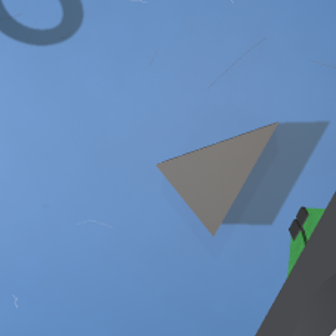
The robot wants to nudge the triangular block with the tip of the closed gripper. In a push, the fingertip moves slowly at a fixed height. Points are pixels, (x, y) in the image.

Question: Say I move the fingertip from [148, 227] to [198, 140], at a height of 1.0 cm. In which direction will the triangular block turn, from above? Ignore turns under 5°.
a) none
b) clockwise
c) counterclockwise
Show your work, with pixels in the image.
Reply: In the image, it goes mostly up.
The center of mass is at [217, 171].
The push's line passes left of the center of mass.
Pushing up, left of the center of mass, turns it clockwise.
Answer: b
